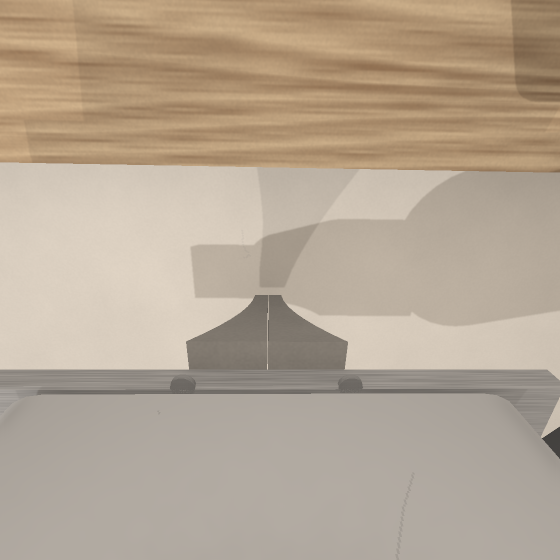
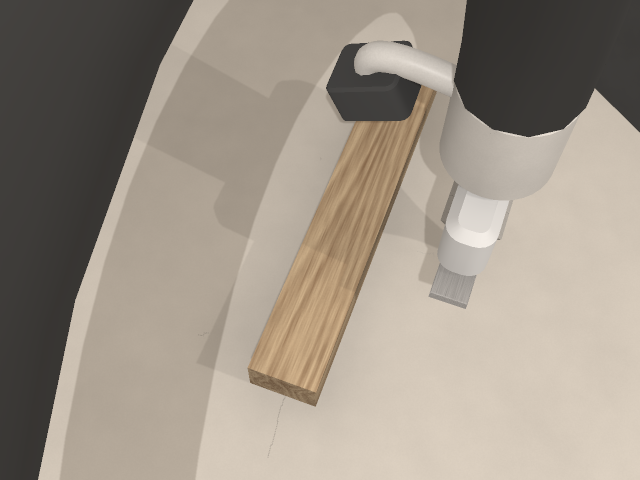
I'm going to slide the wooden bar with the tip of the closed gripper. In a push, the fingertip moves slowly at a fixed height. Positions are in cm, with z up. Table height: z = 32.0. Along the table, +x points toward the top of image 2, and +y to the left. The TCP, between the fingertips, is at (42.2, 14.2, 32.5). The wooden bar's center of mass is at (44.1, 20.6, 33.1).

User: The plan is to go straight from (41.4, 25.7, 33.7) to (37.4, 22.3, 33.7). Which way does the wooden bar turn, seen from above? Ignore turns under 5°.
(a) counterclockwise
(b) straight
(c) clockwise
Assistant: a
